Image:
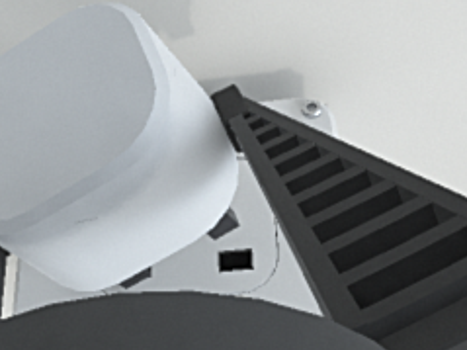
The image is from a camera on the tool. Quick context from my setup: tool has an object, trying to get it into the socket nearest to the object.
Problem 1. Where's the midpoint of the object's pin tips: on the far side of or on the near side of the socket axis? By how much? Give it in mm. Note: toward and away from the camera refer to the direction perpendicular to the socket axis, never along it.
far side, 0.8 mm
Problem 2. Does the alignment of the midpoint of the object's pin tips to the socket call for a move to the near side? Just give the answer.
yes
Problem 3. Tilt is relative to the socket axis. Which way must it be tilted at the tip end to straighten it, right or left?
left
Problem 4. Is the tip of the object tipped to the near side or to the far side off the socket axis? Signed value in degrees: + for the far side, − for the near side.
1
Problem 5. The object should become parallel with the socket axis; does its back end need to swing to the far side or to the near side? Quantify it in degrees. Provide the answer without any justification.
far side, 1 deg
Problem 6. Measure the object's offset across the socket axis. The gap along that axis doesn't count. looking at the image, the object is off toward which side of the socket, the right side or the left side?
the left side
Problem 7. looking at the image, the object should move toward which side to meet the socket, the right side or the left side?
the right side
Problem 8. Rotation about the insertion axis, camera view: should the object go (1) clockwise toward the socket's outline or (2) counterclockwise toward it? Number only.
1
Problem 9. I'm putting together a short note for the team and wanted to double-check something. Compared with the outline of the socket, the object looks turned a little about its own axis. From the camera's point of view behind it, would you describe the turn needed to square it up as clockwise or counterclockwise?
Clockwise
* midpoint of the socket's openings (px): (184, 227)
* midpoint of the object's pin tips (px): (167, 217)
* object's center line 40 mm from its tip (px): (72, 133)
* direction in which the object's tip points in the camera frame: [0.53, 0.54, 0.65]
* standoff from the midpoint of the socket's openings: 4.5 mm
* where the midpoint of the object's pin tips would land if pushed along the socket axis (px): (170, 227)
